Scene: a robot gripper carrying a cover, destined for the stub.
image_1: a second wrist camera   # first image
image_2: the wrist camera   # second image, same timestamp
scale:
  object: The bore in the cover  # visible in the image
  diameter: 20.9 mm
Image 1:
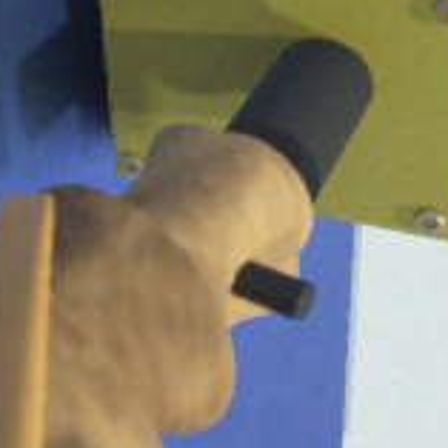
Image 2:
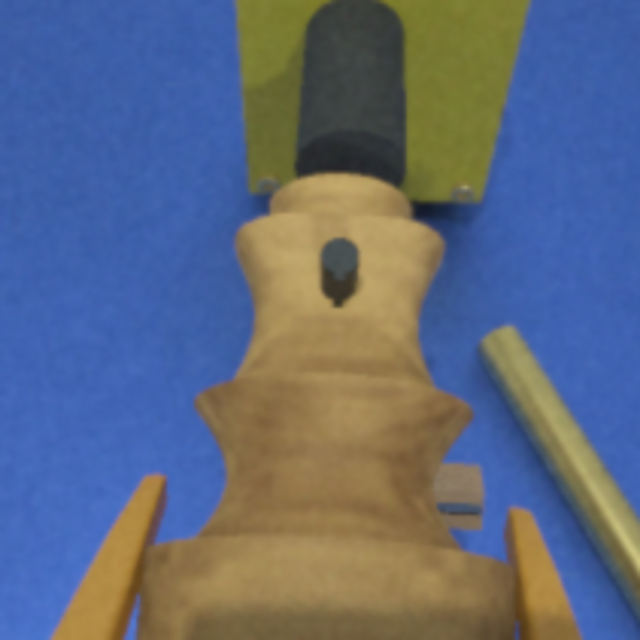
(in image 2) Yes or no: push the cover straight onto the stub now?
No. Tilt the cover's back end 12 degrees closer to the camera, pivoting on its leading end. Shift the cover 1.6 mm right and 0.8 mm farther from the camera. Then slide it straight on.
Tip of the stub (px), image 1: [263, 172]
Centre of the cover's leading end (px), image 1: [247, 195]
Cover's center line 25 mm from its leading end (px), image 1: [163, 271]
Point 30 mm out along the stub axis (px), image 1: [200, 267]
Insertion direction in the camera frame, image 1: [0.52, -0.48, 0.71]
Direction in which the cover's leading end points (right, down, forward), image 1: [0.68, -0.44, 0.58]
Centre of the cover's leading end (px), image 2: [340, 209]
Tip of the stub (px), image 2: [350, 169]
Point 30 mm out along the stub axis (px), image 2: [345, 304]
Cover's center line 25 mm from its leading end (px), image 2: [335, 342]
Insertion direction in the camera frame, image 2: [0.06, -0.81, 0.58]
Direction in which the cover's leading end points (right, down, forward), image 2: [0.05, -0.92, 0.40]
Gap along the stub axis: 10.2 mm
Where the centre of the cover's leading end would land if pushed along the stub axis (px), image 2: [341, 166]
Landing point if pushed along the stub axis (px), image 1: [267, 166]
